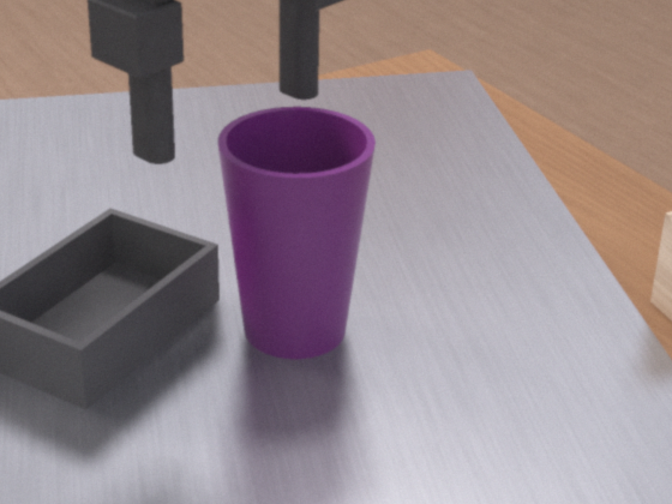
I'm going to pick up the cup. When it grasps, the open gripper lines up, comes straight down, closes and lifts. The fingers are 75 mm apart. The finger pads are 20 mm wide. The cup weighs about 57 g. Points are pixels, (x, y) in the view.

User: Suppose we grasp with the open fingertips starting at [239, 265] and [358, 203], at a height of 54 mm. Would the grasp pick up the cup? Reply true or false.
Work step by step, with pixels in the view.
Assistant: Way in: clear.
The fingers overlap it by 43 mm from their tips.
Width at the pads: 66 mm
Once gripped, the pads press on it about 5° from head-on.
Weight: about 57 g
Center of mass: [295, 241], 5 mm horizontally from the middle of where it's gripped
The pads can hold that.
Answer: true
